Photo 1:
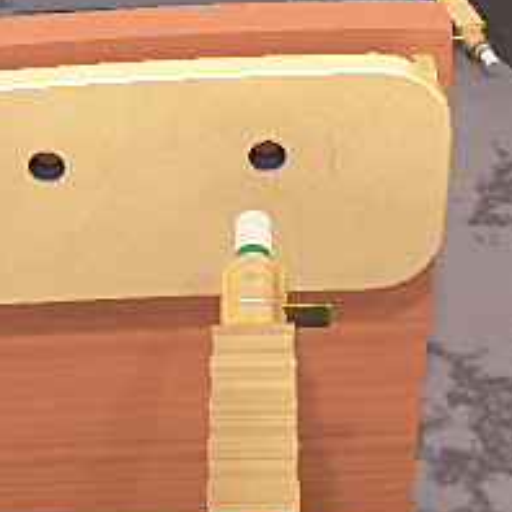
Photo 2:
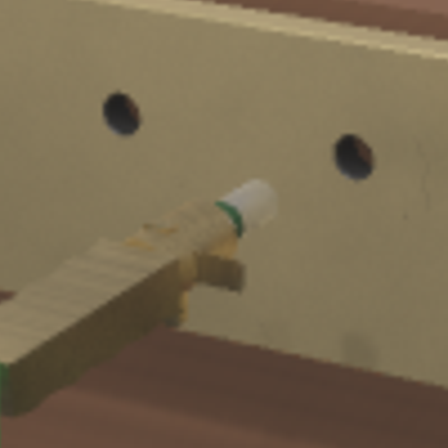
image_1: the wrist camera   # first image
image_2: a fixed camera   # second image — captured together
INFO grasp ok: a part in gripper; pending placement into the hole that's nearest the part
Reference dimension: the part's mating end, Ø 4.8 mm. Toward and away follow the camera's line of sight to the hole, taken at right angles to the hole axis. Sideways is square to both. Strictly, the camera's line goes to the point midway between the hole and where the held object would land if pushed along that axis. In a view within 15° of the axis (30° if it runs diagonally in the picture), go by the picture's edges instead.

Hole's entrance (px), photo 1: [267, 156]
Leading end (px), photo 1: [253, 223]
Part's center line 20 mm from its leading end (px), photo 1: [253, 327]
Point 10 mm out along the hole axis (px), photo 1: [270, 196]
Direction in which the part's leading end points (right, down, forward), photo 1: [0.01, -0.77, 0.63]
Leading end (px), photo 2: [261, 199]
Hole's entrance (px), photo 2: [353, 157]
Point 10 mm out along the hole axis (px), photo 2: [306, 183]
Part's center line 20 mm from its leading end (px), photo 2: [156, 266]
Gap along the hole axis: 15 mm
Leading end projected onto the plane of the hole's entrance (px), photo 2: [334, 159]
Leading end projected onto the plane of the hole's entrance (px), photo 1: [250, 160]
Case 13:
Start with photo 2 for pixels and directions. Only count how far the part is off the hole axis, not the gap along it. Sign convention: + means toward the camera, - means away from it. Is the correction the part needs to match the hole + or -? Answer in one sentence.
The correction is +.
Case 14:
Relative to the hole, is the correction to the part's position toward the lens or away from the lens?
Toward the lens
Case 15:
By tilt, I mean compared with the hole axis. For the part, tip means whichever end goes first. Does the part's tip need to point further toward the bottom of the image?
Yes
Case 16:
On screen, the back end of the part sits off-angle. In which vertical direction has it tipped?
Down
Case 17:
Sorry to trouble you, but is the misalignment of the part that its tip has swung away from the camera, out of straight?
No
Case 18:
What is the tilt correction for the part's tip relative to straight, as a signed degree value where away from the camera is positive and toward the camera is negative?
+4°
